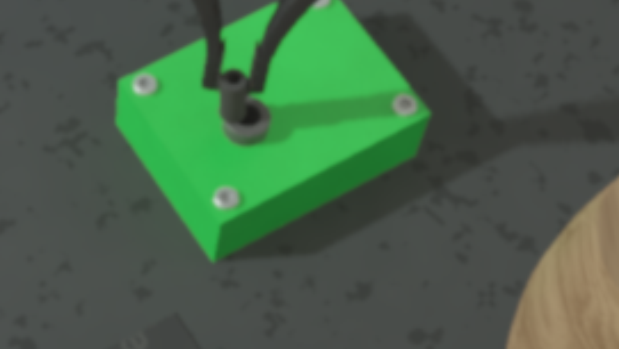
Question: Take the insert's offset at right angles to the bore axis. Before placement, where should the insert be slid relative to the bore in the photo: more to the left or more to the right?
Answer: It should be slid more to the right.
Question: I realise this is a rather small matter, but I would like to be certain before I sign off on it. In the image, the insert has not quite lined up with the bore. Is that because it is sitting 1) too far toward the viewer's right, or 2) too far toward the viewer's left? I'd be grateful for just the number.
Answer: 2
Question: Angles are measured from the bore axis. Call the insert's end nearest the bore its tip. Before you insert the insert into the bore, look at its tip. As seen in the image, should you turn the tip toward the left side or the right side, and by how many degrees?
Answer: The left side, 4 degrees
